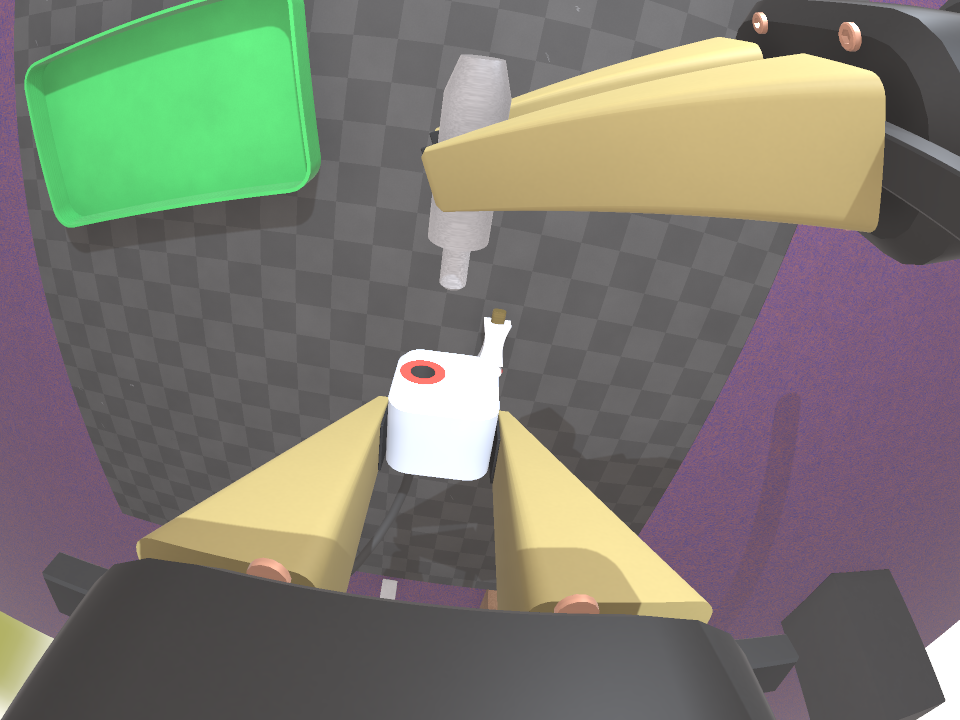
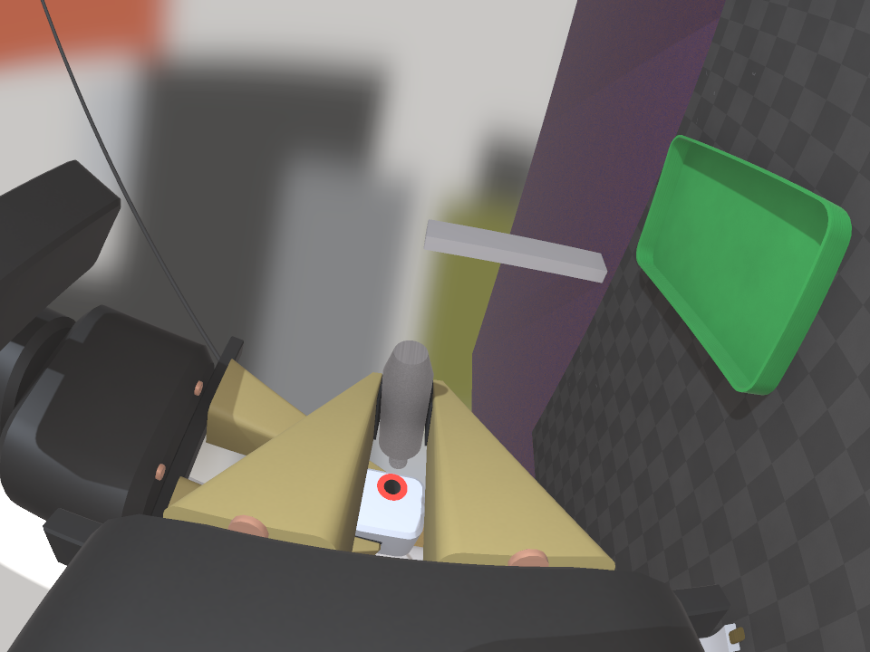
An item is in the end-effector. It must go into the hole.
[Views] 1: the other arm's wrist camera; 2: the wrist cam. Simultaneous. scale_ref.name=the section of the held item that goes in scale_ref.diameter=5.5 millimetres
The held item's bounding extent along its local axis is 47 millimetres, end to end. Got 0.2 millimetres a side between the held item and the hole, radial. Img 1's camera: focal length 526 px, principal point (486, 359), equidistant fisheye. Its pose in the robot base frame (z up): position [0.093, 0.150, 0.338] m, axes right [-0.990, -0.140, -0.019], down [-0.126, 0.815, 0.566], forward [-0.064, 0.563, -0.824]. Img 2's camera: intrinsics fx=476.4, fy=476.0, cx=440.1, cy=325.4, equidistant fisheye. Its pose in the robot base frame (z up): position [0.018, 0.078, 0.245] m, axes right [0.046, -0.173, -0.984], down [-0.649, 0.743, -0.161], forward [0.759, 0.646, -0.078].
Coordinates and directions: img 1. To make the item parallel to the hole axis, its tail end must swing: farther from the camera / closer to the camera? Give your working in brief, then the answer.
If it were straight, the item would be seen about 68° from end-on
It's seen about 61° from end-on
Its tail end leans 68 - 61 = 7° closer to the camera, so its tip points farther from the camera
So: Farther
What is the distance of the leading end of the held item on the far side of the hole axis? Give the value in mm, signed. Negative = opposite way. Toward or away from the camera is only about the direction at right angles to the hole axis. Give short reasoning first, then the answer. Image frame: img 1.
Img 1: tip at (452, 286), hole at (422, 371)
Img 2: tip at (397, 462), hole at (392, 487)
Let g be the gap along the axis, d the offset away from img 1's camera, and s the offset to the right in img 1
s ≈ 4.3 mm
In img 1 it looks 18.3 mm out along the axis: 0.85 g + 0.52 d - 0.01 s = 18.3
In img 2 it looks -1.1 mm across the axis (right is positive): 0.97 d + 0.25 s = -1.1
Solving: g = 23.0 mm, d = -2.2 mm
So: -2.2
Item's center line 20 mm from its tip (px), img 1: (463, 195)
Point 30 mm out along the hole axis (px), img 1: (435, 247)
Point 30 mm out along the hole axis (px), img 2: (410, 439)
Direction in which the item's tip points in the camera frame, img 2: [-0.13, 0.75, 0.65]
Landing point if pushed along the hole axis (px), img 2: (385, 496)
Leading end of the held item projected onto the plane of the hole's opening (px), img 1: (441, 378)
